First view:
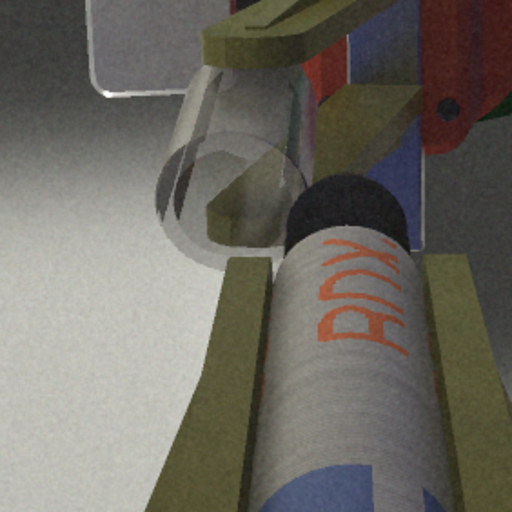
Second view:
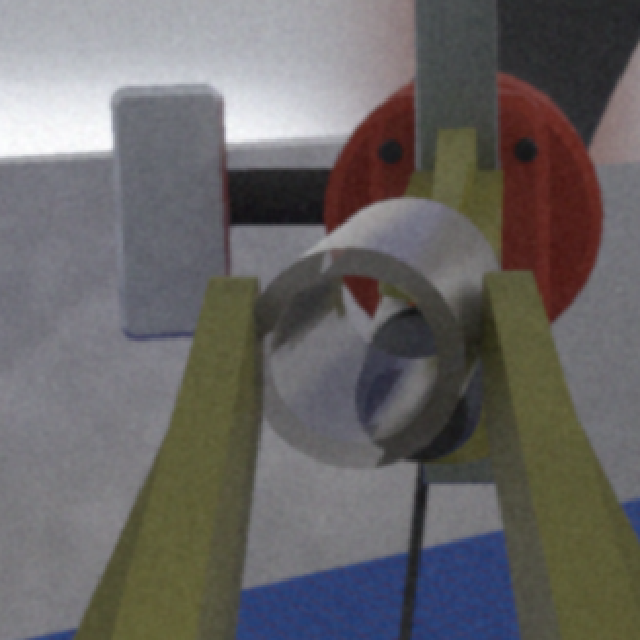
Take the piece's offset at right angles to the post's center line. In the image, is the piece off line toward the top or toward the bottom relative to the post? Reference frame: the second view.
Toward the top
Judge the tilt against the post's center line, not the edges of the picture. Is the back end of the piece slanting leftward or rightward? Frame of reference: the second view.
It slants leftward.
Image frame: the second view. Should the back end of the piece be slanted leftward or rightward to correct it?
It should be slanted rightward.
